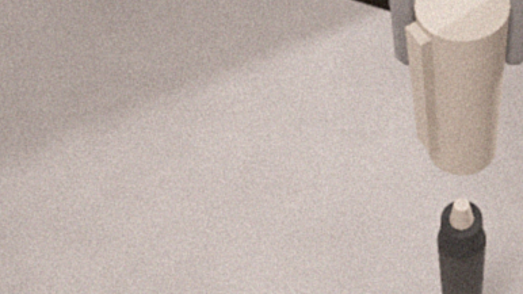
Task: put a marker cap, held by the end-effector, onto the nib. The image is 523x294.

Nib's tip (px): [461, 204]
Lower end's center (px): [462, 146]
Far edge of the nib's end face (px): [461, 197]
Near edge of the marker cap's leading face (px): [462, 176]
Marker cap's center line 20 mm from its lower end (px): [462, 99]
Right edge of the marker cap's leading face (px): [496, 145]
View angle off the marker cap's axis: 33°
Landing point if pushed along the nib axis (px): [462, 191]
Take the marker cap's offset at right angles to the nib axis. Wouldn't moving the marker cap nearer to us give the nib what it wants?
Yes
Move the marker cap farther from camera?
No
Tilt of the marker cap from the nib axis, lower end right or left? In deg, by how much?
0°
